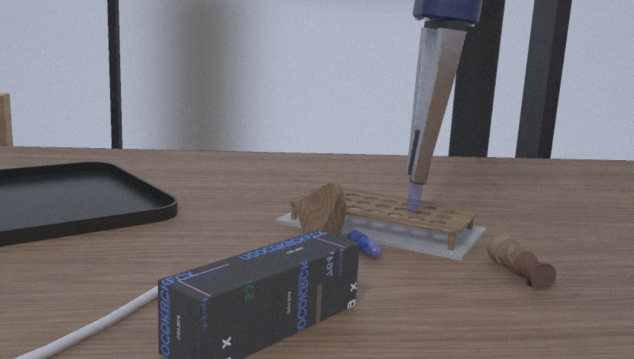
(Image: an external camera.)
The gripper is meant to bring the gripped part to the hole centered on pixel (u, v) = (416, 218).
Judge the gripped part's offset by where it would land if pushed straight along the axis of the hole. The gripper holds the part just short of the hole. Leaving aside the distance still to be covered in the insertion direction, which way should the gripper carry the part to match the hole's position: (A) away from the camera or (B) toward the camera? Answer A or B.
B
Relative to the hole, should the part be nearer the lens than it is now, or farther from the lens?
Nearer
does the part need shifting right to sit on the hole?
yes
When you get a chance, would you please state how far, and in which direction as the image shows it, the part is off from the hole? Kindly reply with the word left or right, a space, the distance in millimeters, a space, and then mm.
left 3.8 mm
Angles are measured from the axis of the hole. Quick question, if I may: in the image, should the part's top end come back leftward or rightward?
It should come back 5° leftward.
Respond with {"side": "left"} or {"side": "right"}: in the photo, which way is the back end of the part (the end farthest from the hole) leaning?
{"side": "right"}
